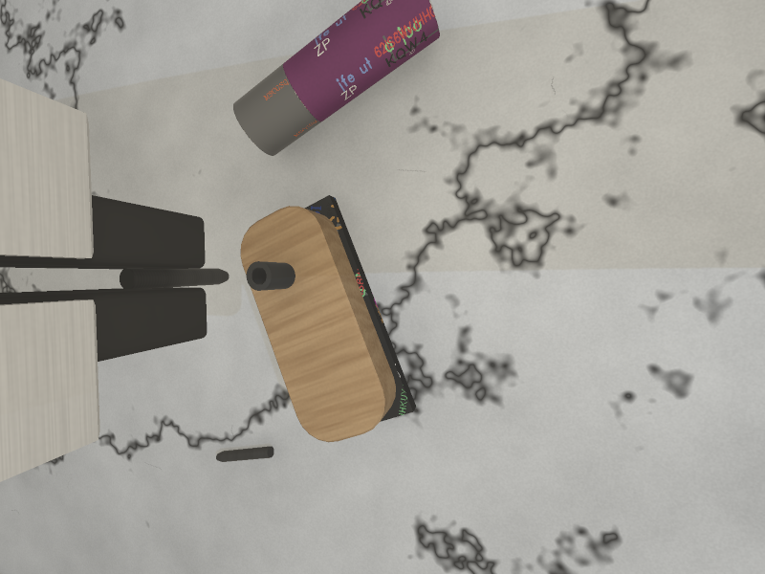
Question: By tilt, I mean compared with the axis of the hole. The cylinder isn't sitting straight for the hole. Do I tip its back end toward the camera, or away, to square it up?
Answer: Toward

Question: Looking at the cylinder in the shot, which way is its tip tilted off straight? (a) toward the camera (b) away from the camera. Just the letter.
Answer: a

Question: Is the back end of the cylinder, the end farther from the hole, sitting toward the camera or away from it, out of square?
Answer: Away from it

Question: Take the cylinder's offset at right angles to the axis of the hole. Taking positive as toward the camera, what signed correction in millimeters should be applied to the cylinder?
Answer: +3.4 mm

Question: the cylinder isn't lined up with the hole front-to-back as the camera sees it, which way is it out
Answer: back, away from the camera

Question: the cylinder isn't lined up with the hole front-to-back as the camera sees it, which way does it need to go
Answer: forward, toward the camera
